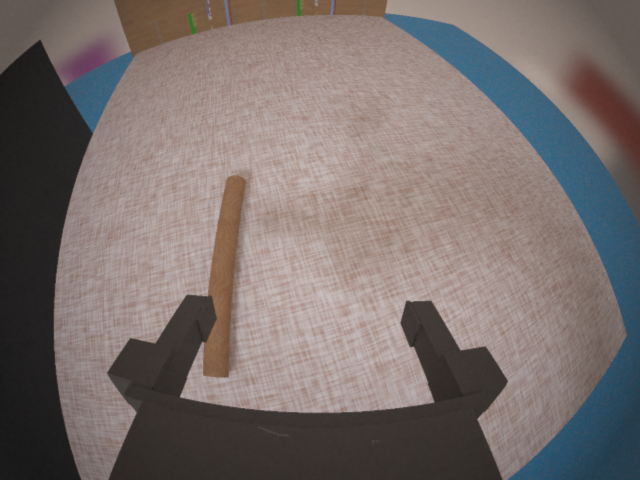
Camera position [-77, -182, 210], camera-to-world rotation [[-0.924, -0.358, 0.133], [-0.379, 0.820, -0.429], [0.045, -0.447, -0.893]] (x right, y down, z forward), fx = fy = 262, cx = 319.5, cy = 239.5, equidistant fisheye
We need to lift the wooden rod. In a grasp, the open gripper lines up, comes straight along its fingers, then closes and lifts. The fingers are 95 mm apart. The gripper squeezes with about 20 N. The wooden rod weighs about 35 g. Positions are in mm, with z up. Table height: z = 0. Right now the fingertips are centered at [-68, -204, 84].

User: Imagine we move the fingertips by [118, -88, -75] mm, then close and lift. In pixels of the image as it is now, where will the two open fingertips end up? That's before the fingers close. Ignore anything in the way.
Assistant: [191, 193] and [281, 193]

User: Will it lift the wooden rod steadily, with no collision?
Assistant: Yes

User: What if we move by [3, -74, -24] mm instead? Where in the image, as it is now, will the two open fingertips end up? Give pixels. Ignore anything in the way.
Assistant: [277, 214] and [412, 219]

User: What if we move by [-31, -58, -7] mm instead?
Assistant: [315, 241] and [462, 245]
